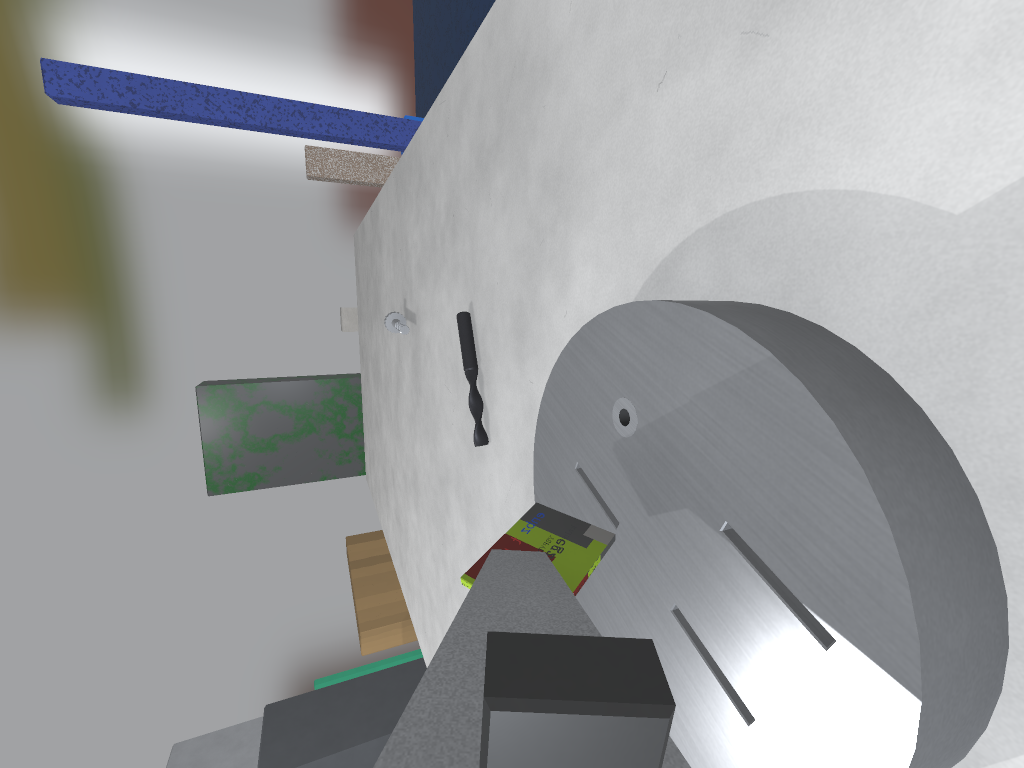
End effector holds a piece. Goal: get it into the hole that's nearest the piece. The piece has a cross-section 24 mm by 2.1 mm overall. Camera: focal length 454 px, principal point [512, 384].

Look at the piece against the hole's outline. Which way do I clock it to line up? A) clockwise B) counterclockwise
A
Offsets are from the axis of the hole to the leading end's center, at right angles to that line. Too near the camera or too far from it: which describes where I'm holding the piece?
Too near the camera.
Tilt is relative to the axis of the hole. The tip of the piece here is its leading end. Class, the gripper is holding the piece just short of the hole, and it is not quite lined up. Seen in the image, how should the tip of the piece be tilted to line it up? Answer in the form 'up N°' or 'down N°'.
down 26°
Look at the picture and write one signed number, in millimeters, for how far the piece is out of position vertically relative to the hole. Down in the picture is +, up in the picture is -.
+5.8 mm
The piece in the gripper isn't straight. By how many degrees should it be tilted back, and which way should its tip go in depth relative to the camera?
19°, tip toward the camera
